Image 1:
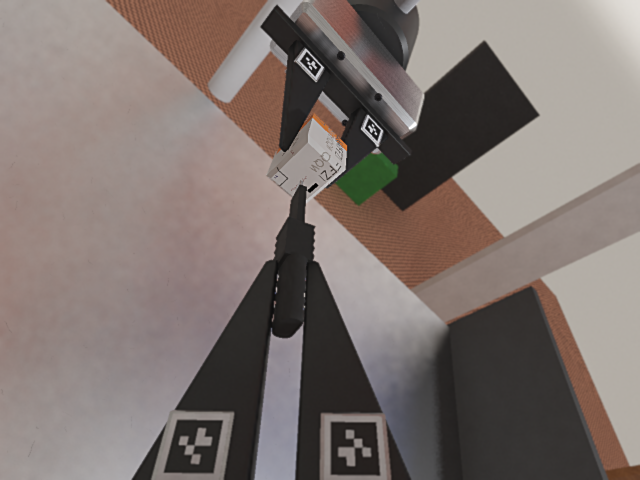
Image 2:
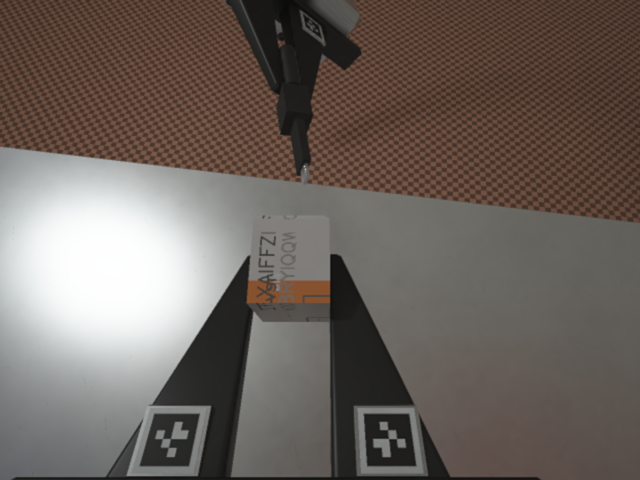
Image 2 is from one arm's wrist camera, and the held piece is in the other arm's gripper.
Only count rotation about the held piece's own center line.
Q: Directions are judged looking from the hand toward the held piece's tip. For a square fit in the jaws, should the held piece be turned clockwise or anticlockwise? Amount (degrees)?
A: 25° anticlockwise
